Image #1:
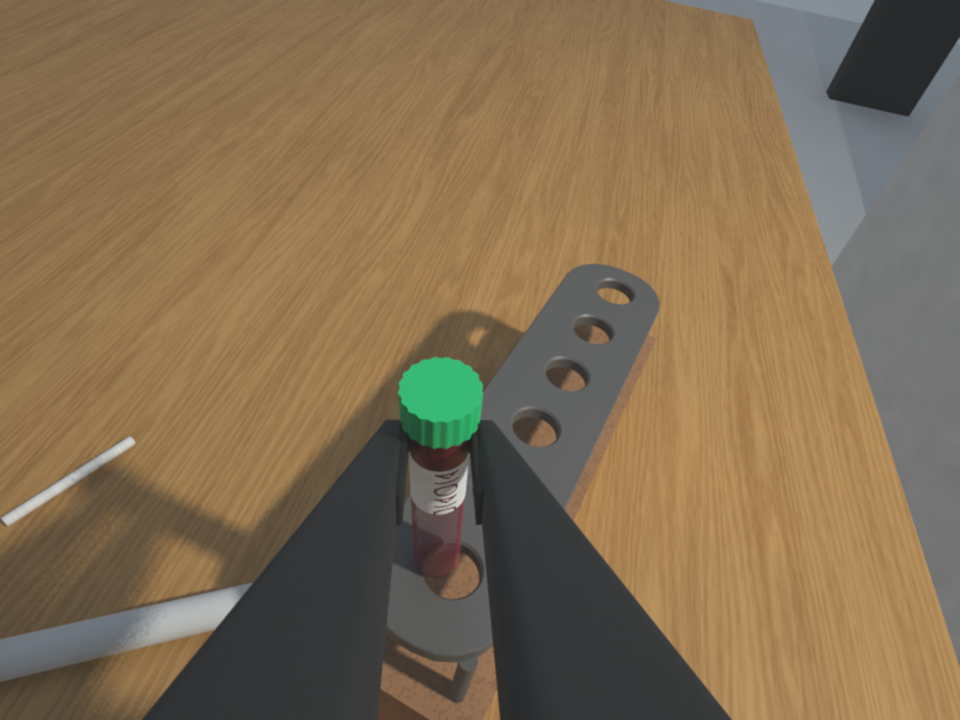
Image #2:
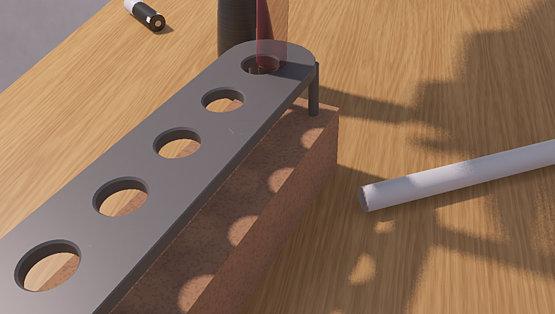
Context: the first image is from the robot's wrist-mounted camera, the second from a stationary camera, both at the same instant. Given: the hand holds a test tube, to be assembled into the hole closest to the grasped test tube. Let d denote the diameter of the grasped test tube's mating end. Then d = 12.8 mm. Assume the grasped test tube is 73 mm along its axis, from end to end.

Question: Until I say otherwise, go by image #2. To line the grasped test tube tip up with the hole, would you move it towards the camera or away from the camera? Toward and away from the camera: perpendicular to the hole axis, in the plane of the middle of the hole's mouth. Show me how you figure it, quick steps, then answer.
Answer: Image #2: tip at (271, 63), hole at (260, 63)
Image #1: tip at (436, 556), hole at (452, 568)
Let g be the gap along the axis, d the offset away from image #2's camera, and s the offset to the right in image #2
s ≈ 4.5 mm
In image #2 it looks -0.1 mm out along the axis: 0.87 g + 0.5 d - 0.01 s = -0.1
In image #1 it looks 2.2 mm out along the axis: 0.44 g - 0.87 d - 0.22 s = 2.2
Solving: g = 1.6 mm, d = -2.9 mm
Answer: away

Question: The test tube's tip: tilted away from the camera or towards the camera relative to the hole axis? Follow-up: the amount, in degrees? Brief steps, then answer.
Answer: Tip at (271, 63)
20 mm back along its center line: (272, 18)
If it were straight, that would be at (268, 19)
The difference has a component of 0.8 px away from the camera
At about 1.1 px/mm, that's 0.8 / 1.1 = 0.7 mm
Its rear end leans asin(0.7 / 20) = 2° that way, so its tip points towards the camera
Answer: towards, 2°

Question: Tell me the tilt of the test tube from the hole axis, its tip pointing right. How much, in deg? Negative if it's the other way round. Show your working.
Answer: Tip at (271, 63)
20 mm back along its center line: (272, 18)
If it were straight, that would be at (268, 19)
The difference has a component of 3.6 px right
At about 2.49 px/mm, that's 3.6 / 2.49 = 1.4 mm
Its rear end leans asin(1.4 / 20) = 4° that way, so its tip points left
Answer: -4
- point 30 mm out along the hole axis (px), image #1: (464, 512)
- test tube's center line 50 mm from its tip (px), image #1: (439, 456)
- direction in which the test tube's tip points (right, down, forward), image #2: [-0.03, 0.78, 0.62]
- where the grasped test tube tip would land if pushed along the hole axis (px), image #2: (271, 66)
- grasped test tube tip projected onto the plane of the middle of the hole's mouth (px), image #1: (435, 558)

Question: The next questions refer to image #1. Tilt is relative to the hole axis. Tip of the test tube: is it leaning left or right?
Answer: Right.

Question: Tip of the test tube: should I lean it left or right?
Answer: Left.
